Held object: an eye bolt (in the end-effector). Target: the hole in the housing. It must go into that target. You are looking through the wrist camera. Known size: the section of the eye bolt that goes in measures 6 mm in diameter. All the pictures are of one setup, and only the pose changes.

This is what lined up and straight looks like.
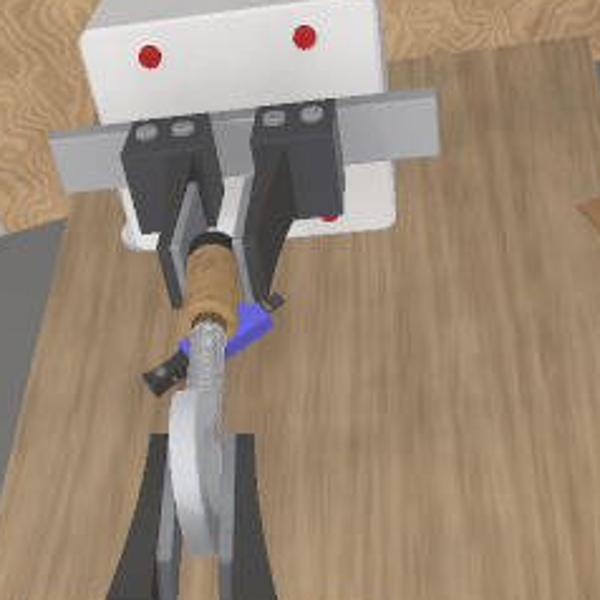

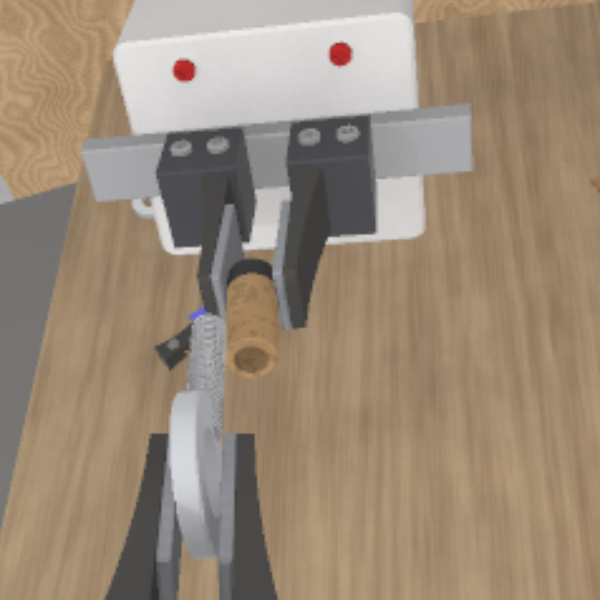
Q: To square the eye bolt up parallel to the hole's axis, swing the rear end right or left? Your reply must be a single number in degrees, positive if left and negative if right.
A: 0
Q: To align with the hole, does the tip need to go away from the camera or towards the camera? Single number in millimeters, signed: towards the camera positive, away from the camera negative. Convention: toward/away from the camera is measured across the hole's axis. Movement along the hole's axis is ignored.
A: -8.2
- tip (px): (209, 326)

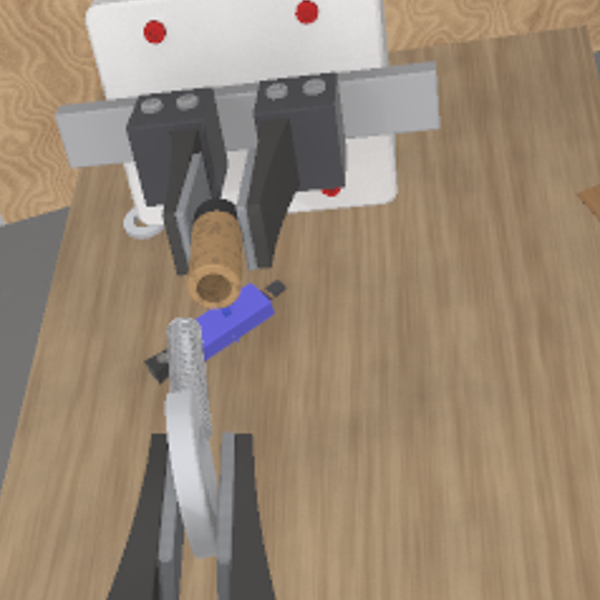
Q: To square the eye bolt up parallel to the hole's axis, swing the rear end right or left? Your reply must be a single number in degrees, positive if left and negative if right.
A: 6
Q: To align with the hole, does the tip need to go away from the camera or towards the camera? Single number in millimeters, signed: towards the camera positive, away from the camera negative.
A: 2.0
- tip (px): (183, 329)

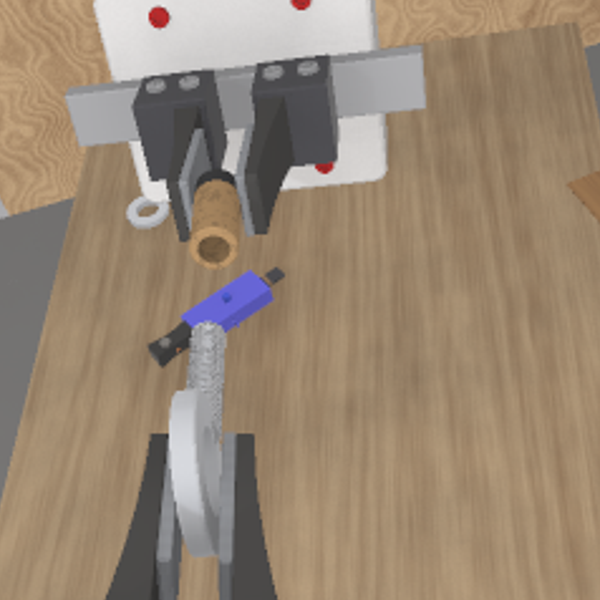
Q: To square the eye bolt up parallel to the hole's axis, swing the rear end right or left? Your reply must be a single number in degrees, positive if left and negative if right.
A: 0
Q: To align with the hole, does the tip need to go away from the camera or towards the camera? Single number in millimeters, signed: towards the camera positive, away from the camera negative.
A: 0.0
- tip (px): (208, 334)

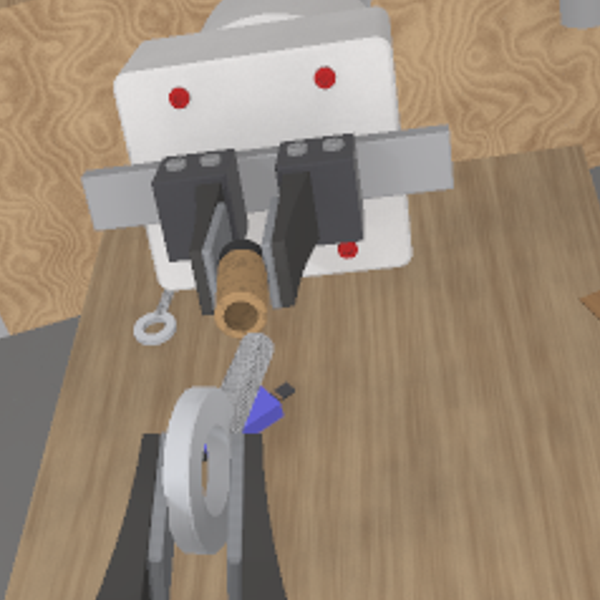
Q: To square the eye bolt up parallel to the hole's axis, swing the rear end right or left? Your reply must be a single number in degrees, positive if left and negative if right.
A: -13
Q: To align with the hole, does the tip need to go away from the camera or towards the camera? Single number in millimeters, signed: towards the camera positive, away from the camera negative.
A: 0.1
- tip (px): (257, 346)
